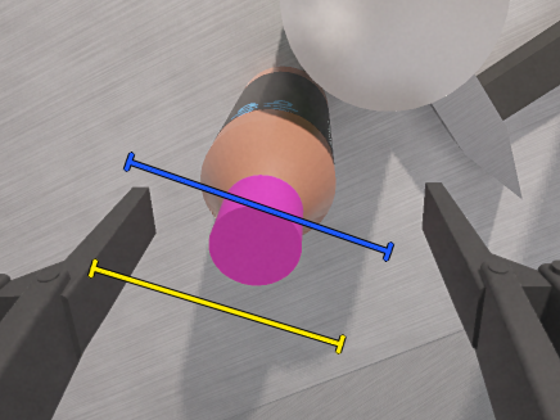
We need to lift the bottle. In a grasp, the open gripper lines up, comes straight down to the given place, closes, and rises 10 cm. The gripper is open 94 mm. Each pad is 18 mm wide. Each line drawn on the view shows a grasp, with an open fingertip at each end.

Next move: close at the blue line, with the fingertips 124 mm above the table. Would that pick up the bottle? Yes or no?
Yes
